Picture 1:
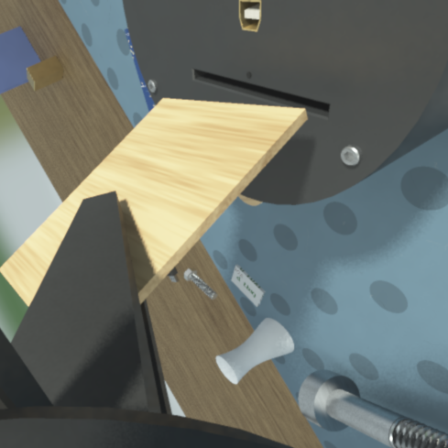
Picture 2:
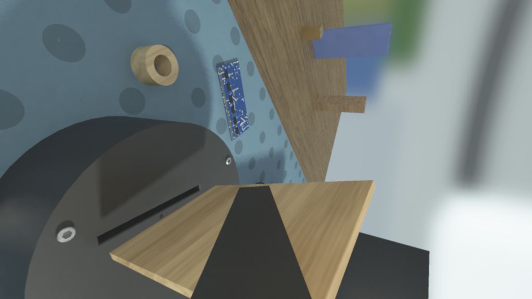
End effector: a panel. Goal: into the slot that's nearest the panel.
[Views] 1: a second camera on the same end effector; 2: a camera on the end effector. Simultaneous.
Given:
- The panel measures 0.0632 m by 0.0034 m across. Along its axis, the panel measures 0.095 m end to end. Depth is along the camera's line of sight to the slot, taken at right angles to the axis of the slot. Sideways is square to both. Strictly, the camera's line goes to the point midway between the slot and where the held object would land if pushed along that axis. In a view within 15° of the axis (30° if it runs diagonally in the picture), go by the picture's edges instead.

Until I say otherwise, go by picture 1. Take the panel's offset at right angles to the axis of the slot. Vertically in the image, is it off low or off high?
Low
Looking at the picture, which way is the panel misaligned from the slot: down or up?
Down
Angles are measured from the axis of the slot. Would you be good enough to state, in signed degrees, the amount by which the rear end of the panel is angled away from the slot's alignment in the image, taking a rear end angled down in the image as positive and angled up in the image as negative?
+19°
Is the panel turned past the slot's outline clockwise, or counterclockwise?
counterclockwise
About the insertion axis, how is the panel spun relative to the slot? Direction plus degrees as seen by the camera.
CCW 6°
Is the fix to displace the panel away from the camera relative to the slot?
Yes
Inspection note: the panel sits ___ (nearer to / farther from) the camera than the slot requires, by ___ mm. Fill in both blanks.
Nearer to, 1.2 mm
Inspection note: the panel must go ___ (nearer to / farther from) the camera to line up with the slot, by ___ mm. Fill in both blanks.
Farther from, 1.2 mm
